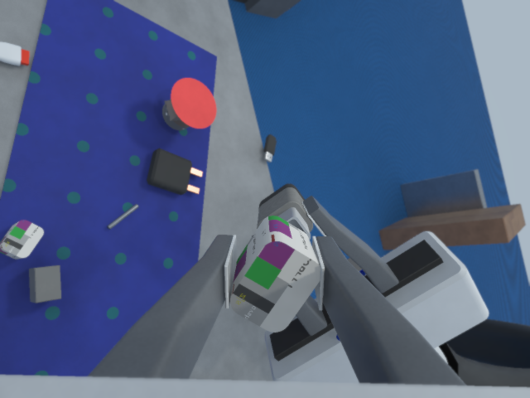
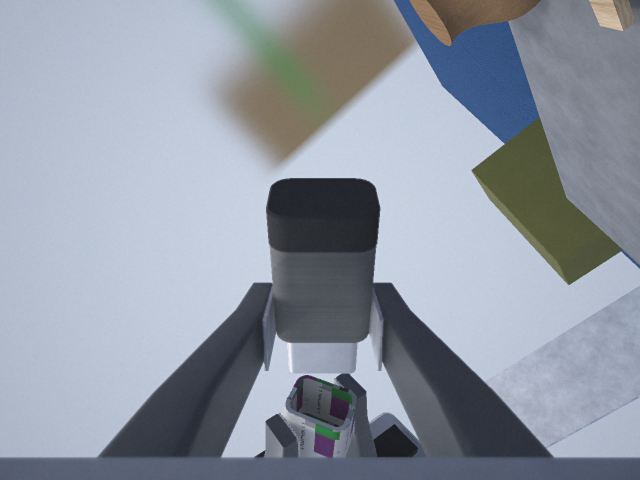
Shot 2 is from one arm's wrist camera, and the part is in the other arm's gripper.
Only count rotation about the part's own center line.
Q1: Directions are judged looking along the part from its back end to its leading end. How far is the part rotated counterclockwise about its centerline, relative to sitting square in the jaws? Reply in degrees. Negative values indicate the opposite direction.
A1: -31.8

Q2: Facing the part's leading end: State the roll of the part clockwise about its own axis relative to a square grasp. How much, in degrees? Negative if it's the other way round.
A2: -31.8

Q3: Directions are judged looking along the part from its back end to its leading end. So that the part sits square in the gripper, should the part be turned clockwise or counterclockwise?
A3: counterclockwise
